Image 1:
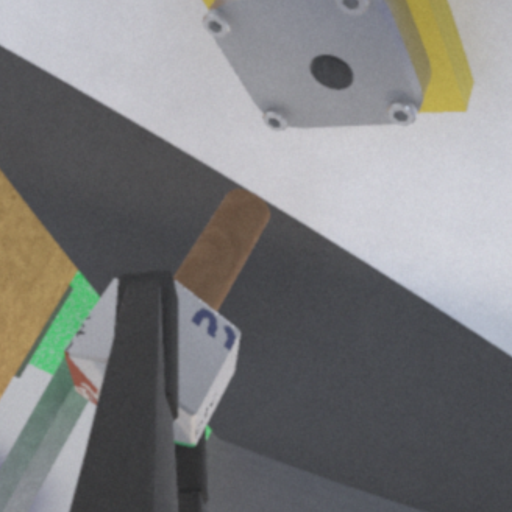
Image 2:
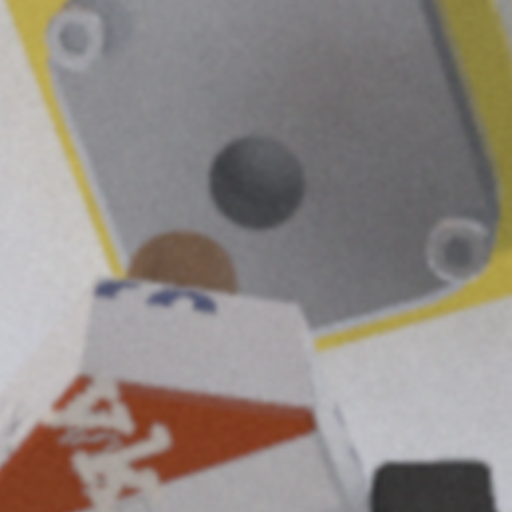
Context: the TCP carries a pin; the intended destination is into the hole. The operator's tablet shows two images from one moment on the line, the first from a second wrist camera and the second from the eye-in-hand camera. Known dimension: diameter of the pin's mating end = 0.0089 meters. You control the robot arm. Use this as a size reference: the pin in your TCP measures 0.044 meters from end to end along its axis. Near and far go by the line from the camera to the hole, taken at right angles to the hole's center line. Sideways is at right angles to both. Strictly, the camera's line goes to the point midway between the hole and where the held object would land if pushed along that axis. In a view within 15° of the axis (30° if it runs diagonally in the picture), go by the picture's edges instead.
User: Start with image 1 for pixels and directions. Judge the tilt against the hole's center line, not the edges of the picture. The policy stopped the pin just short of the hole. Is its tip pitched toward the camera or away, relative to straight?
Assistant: Its tip is pitched away from the camera.

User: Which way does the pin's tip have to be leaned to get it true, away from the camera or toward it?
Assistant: Toward

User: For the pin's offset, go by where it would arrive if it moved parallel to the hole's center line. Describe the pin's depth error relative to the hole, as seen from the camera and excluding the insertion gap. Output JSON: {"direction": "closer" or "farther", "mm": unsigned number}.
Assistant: {"direction": "farther", "mm": 0.9}

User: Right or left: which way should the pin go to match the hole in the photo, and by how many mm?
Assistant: Right, 2.6 mm

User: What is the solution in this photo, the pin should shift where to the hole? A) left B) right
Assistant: B
